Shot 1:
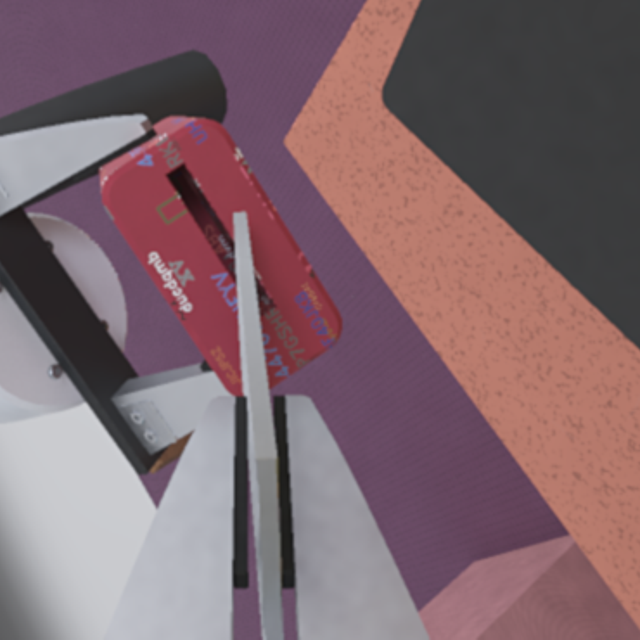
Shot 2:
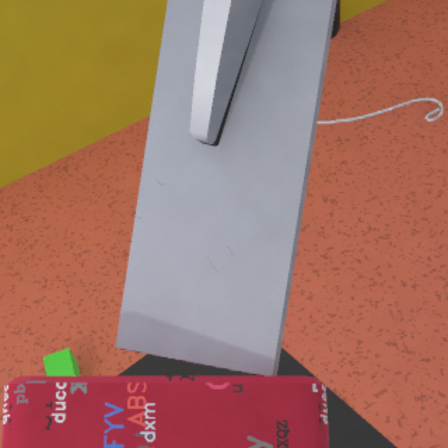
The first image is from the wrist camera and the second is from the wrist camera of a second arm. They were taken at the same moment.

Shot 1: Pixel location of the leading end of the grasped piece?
(243, 289)
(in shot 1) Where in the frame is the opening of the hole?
(222, 242)
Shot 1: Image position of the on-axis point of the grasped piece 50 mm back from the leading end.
(256, 421)
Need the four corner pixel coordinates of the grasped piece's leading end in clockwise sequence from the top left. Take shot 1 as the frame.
(233, 212), (245, 211), (252, 361), (241, 362)
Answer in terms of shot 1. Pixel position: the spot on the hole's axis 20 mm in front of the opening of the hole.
(236, 257)
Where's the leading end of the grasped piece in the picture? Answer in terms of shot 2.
(191, 362)
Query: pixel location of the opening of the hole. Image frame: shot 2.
(142, 387)
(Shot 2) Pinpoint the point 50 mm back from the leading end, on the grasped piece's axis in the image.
(225, 140)
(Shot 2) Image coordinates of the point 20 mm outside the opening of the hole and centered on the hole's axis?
(142, 302)
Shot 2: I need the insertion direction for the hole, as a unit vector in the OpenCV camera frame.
[0.00, 0.98, -0.22]
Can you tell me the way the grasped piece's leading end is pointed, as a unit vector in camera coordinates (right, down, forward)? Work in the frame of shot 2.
[-0.15, 0.99, 0.04]
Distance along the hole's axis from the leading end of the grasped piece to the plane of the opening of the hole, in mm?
5.5 mm
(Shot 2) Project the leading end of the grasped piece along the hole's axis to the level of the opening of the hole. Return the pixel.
(191, 386)
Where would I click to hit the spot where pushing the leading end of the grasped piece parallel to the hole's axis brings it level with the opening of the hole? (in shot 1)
(239, 284)
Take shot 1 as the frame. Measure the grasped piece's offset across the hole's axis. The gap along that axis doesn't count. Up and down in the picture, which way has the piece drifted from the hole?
Down
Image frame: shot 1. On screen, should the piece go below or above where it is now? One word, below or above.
above
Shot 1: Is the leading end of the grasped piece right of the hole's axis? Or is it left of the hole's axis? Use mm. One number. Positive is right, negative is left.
4.2
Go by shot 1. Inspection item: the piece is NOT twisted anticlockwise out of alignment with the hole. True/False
True
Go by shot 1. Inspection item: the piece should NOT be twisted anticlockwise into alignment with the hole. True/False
False
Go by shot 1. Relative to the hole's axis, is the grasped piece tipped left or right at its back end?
left
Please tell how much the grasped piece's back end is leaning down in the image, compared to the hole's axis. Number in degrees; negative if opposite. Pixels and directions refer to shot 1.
15
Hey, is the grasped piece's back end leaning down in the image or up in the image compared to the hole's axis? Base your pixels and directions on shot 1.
down
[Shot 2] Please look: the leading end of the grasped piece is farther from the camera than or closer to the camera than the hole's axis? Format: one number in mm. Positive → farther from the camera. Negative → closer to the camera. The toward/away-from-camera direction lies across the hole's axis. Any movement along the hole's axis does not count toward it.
-2.0
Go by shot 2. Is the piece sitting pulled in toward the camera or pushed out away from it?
Pulled in toward the camera, 2.0 mm.
